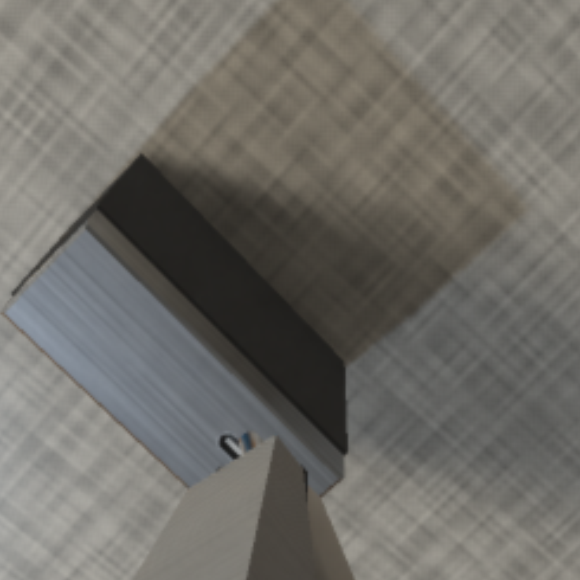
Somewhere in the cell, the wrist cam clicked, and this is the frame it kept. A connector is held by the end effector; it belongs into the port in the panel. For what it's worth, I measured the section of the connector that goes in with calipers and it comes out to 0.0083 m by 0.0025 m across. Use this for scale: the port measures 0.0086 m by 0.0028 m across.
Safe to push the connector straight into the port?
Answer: No. Swing the connector's rear end 20° left and 18° towards the camera, pivoting on its tip. Twist it 10° counterclockwise, as seen from its rear end. Move the connector 2.6 mm left and 17.3 mm away from the camera. Then guide it straight in.
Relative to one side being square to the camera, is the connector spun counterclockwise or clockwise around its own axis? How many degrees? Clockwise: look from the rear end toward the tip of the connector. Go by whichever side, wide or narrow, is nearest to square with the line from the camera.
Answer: 17° counterclockwise
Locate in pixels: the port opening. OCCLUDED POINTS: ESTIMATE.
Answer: [241, 455]
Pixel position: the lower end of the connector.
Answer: [261, 452]
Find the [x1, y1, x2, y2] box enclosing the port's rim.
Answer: [218, 434, 263, 476]
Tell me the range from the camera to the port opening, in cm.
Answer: 20.6 cm
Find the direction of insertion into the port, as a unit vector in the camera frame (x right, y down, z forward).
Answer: [0.01, -0.42, 0.91]
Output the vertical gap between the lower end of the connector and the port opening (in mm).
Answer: 42.7
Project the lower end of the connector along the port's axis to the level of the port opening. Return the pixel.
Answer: [274, 351]
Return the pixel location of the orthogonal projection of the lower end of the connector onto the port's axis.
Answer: [220, 576]
